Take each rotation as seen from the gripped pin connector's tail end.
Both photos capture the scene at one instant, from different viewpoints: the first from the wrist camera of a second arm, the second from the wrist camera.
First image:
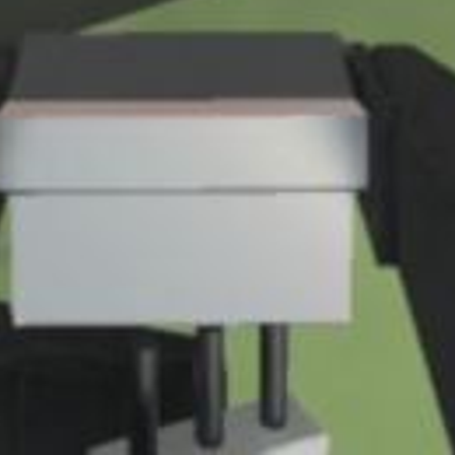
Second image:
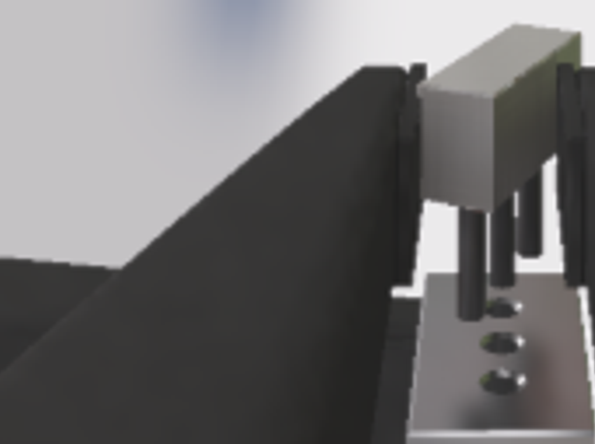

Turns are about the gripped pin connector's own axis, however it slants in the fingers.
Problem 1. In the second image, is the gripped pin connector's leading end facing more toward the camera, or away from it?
Away

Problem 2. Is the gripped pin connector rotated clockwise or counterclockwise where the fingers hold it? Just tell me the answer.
Clockwise
